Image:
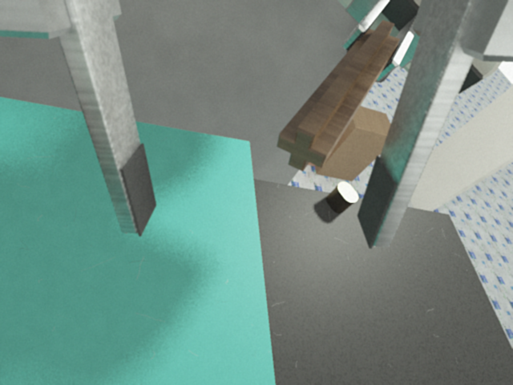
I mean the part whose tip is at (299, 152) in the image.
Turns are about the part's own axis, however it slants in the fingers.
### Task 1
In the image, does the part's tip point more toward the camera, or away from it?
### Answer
Toward
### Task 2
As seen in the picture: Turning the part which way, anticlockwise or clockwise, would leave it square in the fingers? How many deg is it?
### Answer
25° clockwise
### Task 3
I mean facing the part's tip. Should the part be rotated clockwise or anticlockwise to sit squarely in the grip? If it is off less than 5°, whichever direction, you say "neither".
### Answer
Clockwise
